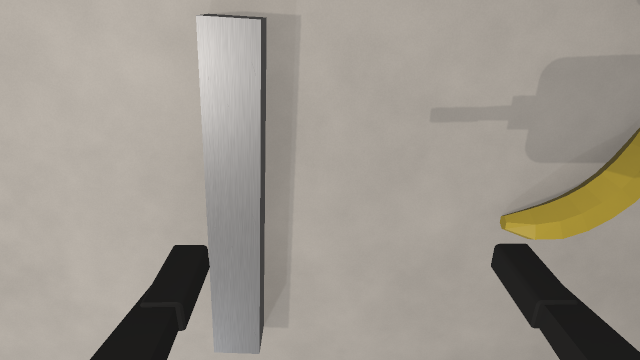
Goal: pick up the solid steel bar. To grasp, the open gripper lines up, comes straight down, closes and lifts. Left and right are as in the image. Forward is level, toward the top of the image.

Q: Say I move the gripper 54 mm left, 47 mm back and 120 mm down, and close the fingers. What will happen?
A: It's held firmly, and lifts cleanly.

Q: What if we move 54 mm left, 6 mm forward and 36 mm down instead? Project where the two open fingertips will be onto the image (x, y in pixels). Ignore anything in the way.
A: (72, 182) and (296, 181)

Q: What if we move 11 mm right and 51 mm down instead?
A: (269, 180) and (467, 180)

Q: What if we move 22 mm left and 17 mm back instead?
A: (136, 307) and (404, 306)

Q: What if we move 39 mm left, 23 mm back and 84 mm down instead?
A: (173, 197) and (333, 197)
